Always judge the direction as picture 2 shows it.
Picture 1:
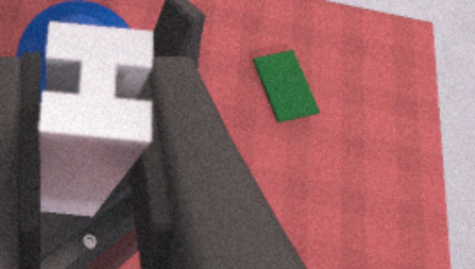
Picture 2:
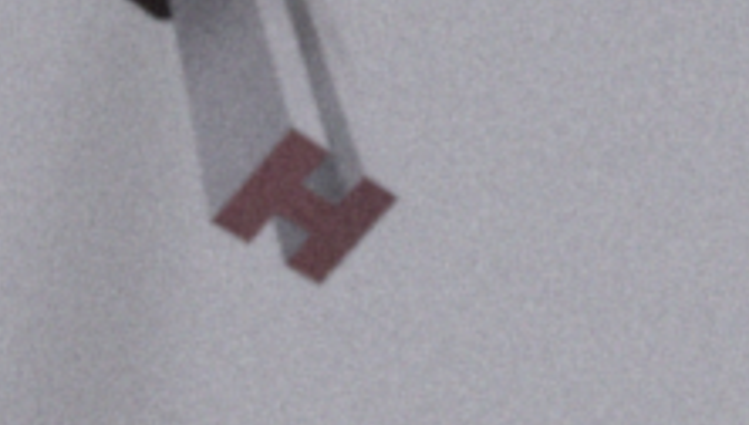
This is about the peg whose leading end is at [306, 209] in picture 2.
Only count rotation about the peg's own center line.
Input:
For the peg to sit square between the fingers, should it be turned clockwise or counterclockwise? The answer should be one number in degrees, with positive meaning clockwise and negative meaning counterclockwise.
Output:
5
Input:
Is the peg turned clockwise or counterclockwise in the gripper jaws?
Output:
Counterclockwise
